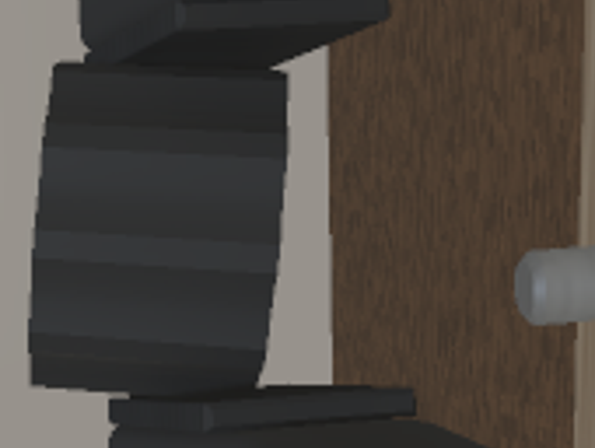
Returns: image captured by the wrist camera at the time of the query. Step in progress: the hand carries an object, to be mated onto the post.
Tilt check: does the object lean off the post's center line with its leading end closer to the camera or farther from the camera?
closer
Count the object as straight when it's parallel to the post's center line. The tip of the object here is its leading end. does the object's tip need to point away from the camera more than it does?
yes
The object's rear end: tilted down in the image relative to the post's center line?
no
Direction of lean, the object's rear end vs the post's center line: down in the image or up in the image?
up
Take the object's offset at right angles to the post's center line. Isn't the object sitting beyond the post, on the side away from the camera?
No
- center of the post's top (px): [524, 288]
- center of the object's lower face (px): [267, 237]
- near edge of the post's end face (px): [534, 288]
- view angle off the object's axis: 86°
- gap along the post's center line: 19.2 mm
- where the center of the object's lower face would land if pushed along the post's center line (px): [530, 213]
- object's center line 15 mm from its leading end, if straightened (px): [68, 254]
